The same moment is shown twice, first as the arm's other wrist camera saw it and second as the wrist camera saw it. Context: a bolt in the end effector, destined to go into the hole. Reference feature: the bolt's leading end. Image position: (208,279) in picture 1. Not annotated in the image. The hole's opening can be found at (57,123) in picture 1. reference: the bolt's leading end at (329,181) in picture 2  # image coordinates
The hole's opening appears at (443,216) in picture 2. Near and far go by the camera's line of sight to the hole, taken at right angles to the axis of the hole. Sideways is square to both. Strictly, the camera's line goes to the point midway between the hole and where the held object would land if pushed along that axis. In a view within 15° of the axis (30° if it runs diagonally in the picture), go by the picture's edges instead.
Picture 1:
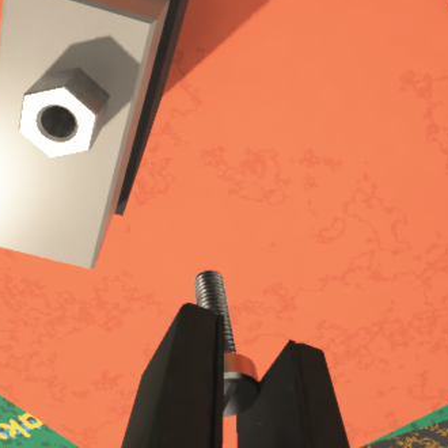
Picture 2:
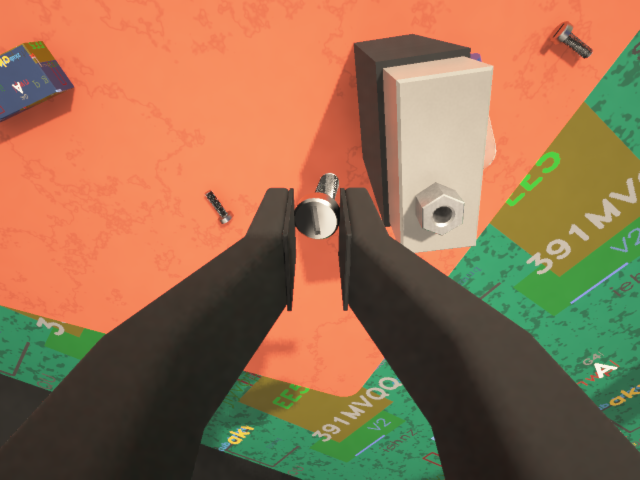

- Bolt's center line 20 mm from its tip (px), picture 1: (221,371)
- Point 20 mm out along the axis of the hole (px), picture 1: (15,179)
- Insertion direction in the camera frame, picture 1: [0.02, -0.42, 0.91]
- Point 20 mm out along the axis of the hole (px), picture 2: (463,248)
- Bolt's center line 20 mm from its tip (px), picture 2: (318,212)
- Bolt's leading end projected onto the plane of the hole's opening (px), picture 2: (328,172)
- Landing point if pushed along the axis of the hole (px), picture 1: (210,254)
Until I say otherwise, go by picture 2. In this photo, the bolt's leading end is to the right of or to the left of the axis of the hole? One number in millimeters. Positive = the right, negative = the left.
-29
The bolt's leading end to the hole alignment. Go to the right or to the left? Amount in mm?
Right, 29 mm
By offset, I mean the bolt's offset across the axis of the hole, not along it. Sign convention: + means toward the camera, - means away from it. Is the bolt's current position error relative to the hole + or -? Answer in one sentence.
The error is +.
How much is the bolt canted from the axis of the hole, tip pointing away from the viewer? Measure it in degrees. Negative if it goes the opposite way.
5
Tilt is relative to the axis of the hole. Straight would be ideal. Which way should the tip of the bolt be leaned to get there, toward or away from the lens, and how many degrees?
Toward the lens, 5°
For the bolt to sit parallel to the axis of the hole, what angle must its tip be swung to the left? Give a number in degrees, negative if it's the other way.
9
